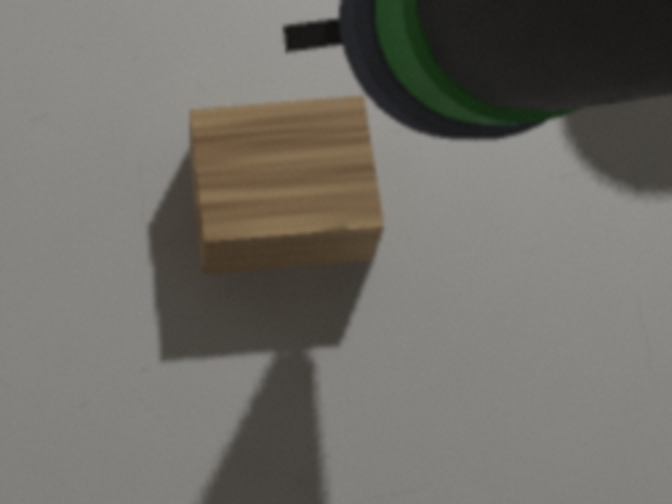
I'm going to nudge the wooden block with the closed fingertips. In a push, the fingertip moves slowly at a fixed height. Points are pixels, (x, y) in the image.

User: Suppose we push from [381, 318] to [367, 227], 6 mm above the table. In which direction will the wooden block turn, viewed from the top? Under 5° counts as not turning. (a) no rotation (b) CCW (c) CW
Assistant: b
